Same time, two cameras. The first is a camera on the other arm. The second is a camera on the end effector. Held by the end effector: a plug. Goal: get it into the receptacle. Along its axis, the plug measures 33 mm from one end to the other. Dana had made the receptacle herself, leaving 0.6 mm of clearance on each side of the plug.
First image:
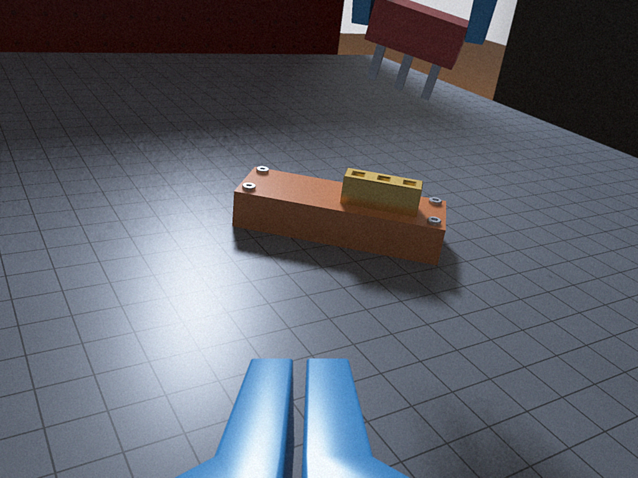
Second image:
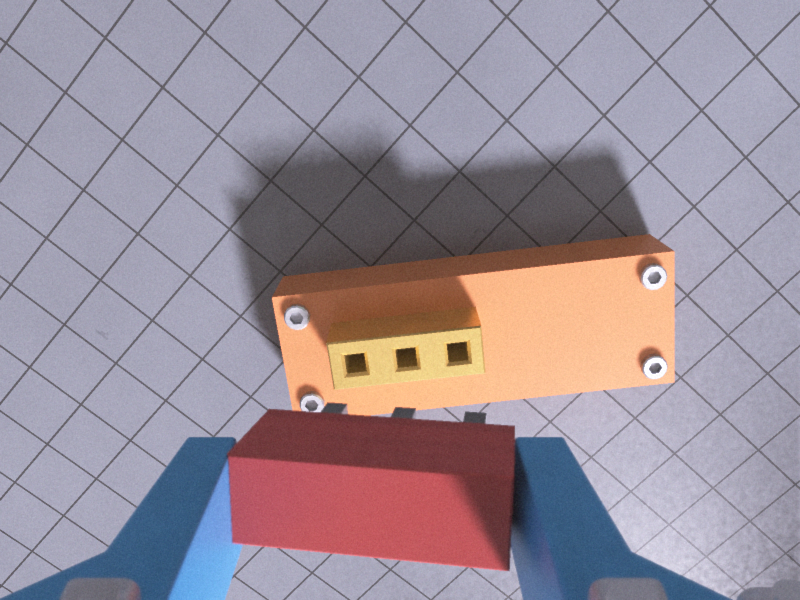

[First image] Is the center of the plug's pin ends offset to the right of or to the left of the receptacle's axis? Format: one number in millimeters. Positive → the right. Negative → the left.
-0.6

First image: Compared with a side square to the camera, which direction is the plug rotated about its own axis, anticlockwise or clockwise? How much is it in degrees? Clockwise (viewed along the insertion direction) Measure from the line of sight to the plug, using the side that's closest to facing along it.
Clockwise, 7 deg

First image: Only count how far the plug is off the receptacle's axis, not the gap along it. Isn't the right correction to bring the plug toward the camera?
No

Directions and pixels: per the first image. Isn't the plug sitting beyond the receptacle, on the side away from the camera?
No

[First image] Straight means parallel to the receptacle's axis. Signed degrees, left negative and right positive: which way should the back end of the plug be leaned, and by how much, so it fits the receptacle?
-8°

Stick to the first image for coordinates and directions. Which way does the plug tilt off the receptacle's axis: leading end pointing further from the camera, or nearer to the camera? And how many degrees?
Further, 7 deg

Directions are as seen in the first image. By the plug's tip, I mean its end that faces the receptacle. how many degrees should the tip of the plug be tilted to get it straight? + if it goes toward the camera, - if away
+7°

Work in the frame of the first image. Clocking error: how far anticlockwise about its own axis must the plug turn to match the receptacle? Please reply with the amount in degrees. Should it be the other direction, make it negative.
7

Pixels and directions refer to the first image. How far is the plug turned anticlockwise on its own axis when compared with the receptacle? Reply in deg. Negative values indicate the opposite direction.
-7
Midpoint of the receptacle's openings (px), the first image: (383, 178)
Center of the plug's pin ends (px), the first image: (398, 87)
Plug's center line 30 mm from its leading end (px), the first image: (421, 16)
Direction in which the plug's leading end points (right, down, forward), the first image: [-0.24, 0.79, 0.57]
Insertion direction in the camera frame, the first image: [-0.12, 0.88, 0.46]
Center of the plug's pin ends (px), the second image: (405, 417)
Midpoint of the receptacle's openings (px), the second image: (406, 358)
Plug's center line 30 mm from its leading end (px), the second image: (370, 500)
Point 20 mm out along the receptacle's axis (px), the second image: (407, 396)
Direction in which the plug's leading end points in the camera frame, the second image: [0.16, -0.21, 0.96]
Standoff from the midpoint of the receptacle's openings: 43.6 mm
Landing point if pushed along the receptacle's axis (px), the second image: (404, 328)
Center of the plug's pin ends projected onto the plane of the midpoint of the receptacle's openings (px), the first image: (381, 184)

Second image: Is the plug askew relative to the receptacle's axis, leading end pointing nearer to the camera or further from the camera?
Further

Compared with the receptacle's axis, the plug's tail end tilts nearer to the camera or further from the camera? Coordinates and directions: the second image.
Nearer

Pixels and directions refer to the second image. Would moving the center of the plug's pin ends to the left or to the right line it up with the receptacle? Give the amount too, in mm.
Right, 0.4 mm
